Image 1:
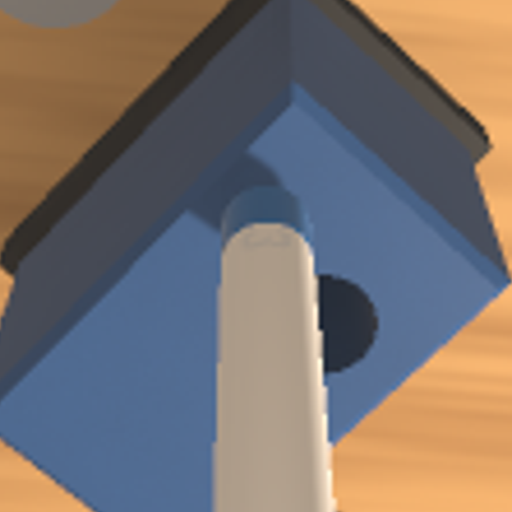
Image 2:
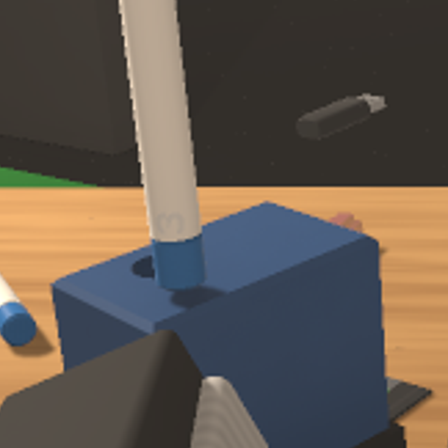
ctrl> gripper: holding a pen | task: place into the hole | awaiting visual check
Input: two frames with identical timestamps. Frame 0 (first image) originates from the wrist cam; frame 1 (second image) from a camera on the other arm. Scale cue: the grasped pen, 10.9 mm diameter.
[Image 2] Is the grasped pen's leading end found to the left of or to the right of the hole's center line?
Right
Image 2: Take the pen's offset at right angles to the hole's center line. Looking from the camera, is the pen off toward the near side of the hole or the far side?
Near side
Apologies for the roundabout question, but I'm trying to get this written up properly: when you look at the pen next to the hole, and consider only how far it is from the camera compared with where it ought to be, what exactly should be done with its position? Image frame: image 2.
Move it farther from the camera
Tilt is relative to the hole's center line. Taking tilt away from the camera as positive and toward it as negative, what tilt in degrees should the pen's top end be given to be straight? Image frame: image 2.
-3°
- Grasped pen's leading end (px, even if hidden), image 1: (266, 222)
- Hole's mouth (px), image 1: (322, 325)
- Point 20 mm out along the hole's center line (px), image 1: (327, 400)
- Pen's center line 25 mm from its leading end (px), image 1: (268, 319)
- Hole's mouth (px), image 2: (162, 265)
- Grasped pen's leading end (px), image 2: (182, 283)
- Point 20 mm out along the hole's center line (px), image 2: (152, 182)
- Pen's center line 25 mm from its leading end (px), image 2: (168, 172)
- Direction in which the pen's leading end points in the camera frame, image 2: [0.08, 0.93, 0.35]
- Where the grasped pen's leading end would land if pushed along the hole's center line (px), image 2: (183, 292)
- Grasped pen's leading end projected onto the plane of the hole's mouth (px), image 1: (266, 216)
